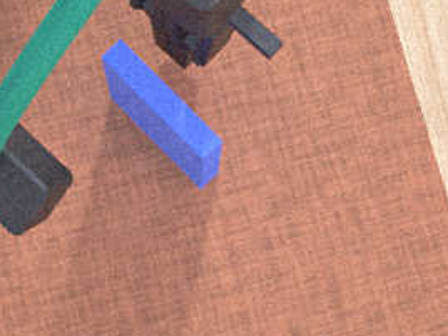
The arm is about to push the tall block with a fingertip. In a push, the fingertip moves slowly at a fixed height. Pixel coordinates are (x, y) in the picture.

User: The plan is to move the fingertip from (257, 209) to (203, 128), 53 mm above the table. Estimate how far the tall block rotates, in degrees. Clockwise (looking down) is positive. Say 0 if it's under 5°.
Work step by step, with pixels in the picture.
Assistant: In the picture, it goes mostly up.
The center of mass is at (163, 118). Projected to the push's height, it's at (162, 112).
The push's line passes right of the center of mass.
Pushing up, right of the center of mass, turns it counterclockwise.
Answer: -6
